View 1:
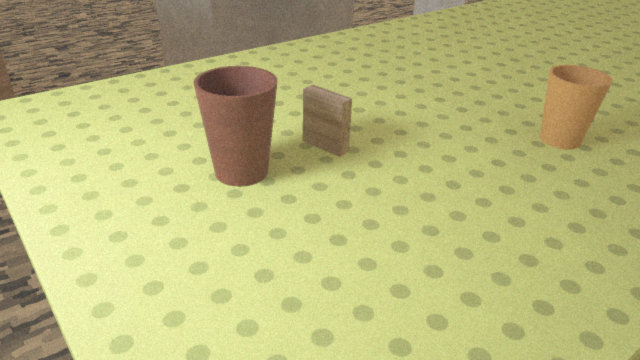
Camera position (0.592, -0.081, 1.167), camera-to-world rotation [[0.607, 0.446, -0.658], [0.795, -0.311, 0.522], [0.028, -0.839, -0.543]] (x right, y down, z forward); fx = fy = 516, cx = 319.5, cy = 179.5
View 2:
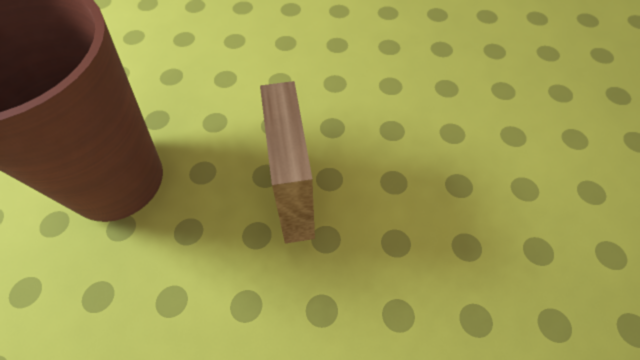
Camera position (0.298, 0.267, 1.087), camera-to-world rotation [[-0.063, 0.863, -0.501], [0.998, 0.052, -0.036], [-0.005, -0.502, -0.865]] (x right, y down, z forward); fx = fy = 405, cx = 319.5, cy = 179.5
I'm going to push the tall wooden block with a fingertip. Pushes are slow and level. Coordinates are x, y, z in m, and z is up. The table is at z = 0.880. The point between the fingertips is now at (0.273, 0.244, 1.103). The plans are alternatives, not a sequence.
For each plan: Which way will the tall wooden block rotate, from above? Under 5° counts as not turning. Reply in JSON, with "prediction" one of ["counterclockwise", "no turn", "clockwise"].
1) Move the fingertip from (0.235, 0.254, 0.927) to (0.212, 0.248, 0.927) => {"prediction": "no turn"}
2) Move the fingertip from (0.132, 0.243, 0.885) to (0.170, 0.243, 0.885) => {"prediction": "no turn"}
